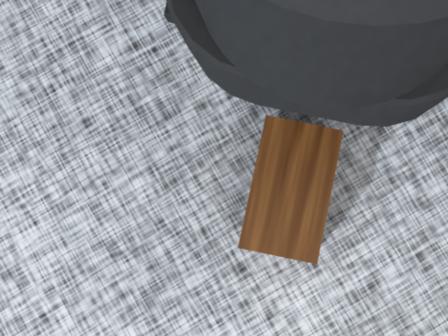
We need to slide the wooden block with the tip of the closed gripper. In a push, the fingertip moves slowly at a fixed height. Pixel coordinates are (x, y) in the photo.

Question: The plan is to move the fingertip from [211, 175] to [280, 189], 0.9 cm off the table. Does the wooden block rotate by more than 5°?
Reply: No.

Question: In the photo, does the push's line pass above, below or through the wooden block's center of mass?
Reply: Through it

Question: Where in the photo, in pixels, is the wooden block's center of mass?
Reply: [290, 190]
